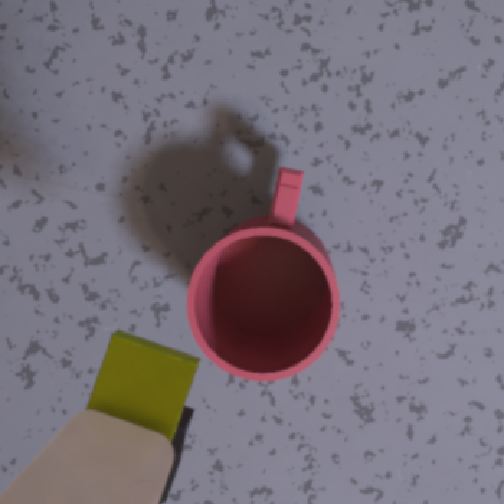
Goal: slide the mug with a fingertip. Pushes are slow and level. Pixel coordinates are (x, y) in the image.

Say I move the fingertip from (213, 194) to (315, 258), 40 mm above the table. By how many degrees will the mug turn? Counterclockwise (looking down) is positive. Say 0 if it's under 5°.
-47
